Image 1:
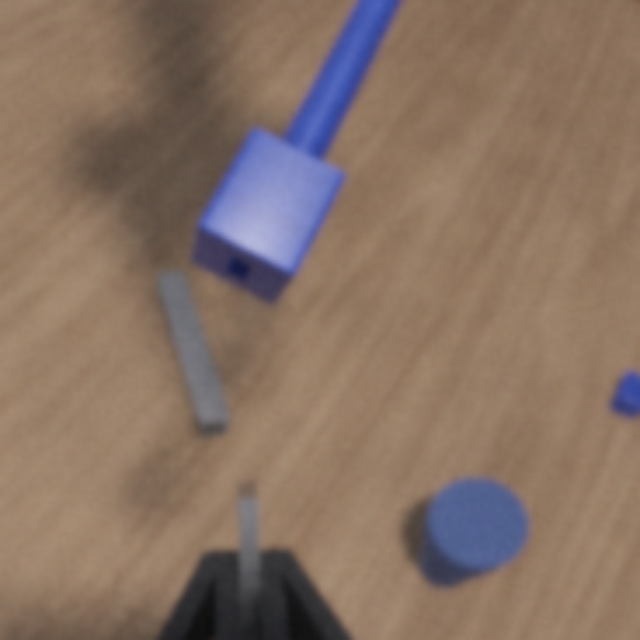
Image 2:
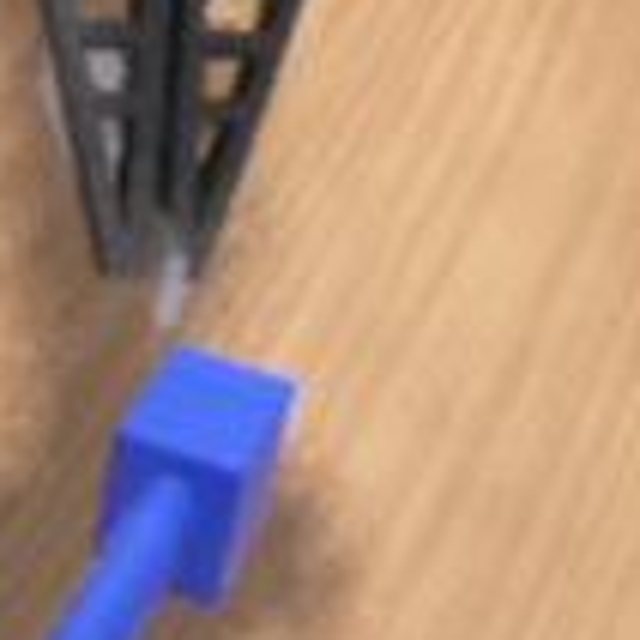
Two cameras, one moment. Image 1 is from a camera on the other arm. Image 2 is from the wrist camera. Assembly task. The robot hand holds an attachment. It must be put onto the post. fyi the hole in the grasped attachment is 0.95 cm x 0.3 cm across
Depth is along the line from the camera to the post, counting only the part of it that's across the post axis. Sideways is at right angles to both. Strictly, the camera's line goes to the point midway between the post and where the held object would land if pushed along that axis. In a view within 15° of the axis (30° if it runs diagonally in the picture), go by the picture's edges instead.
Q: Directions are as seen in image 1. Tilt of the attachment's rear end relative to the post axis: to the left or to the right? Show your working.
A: Leading end at (238, 268)
30 mm back along its center line: (332, 93)
If it were straight, that would be at (235, 50)
The difference has a component of 99.5 px to the right
At about 7.0 px/mm, that's 99.5 / 7.0 = 14.2 mm
Its rear end leans asin(14.2 / 30) = 28° that way, so its leading end points to the left
So: Right
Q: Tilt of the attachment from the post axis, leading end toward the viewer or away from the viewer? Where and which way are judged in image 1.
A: Toward
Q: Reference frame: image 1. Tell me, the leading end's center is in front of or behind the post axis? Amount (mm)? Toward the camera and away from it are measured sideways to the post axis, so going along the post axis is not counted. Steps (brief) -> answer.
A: Image 1: leading end at (238, 268), post at (247, 489)
Image 2: leading end at (220, 430), post at (172, 290)
Let g be the gap along the axis, d the offset away from image 1's camera, and s the offset to the right in image 1
s ≈ -0.8 mm
In image 1 it looks 29.9 mm out along the axis: 0.96 g + 0.29 d = 29.9
In image 2 it looks 15.9 mm out along the axis: 0.42 g + 0.77 d - 0.48 s = 15.9
Solving: g = 30.0 mm, d = 3.8 mm
So: 3.8 mm behind
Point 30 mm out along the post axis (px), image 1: (244, 270)
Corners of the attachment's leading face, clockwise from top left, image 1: (197, 224), (295, 275), (274, 306), (189, 262)
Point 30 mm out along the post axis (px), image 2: (219, 397)
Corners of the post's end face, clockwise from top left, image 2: (167, 256), (187, 257), (176, 323), (157, 322)
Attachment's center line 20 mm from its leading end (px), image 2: (145, 553)
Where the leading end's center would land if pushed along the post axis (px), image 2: (173, 319)
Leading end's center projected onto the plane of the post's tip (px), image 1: (240, 482)
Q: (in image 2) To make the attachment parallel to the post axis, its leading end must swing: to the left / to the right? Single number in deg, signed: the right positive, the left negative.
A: -34
